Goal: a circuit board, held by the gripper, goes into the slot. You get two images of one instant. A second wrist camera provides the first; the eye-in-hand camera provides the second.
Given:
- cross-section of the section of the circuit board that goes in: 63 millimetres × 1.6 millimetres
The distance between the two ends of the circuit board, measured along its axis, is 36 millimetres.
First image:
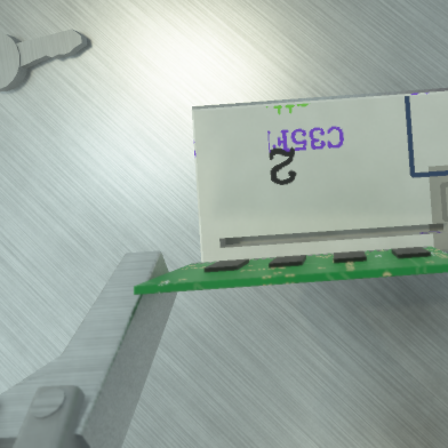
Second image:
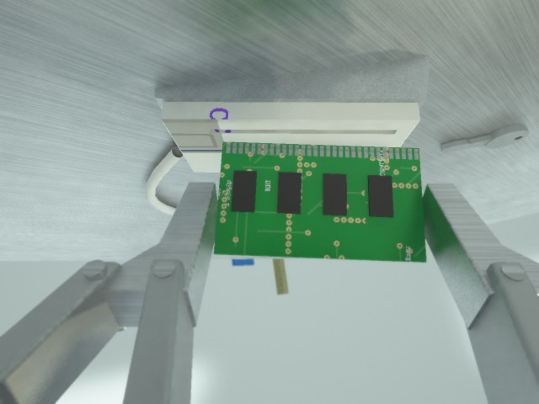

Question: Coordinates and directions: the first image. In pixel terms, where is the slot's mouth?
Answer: (333, 235)

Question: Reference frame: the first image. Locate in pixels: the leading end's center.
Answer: (312, 257)

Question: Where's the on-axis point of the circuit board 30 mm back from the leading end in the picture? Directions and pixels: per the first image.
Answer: (304, 273)

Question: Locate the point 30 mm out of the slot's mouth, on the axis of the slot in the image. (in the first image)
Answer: (327, 254)

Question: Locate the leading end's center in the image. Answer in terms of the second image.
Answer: (320, 145)

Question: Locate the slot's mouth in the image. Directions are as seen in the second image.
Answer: (302, 131)

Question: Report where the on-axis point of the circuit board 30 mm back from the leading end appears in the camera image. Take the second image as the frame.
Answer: (319, 238)

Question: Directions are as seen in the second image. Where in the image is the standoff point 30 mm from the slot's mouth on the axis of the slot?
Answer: (303, 216)

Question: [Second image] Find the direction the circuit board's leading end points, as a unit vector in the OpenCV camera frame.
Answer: [0.04, -0.97, 0.24]

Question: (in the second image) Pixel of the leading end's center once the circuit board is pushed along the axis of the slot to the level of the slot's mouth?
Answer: (319, 125)

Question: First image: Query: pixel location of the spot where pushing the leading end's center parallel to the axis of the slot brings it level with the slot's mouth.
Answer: (314, 252)

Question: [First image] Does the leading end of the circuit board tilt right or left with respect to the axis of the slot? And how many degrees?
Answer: Left, 1 deg

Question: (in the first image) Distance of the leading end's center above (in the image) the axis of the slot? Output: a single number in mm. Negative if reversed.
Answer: -5

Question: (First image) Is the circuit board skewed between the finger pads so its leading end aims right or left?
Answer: Left

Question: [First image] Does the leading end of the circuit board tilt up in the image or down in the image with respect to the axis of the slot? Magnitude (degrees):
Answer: Down, 4 deg

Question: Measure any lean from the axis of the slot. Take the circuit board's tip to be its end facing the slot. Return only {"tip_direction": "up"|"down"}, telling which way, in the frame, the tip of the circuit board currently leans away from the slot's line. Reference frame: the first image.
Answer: {"tip_direction": "down"}

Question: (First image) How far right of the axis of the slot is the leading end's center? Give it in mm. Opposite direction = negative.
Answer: -5

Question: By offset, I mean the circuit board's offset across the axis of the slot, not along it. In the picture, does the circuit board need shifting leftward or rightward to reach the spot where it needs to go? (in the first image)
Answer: It needs shifting rightward.

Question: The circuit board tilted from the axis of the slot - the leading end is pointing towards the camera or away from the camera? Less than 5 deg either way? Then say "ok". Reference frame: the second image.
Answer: ok

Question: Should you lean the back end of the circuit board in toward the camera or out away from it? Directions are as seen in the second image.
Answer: toward

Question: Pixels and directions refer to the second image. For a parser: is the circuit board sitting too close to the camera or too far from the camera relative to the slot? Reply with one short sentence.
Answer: It is too close to the camera.

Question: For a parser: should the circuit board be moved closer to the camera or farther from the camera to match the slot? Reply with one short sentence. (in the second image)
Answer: It should be moved farther from the camera.

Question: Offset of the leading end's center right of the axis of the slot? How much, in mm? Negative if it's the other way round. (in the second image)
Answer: 6
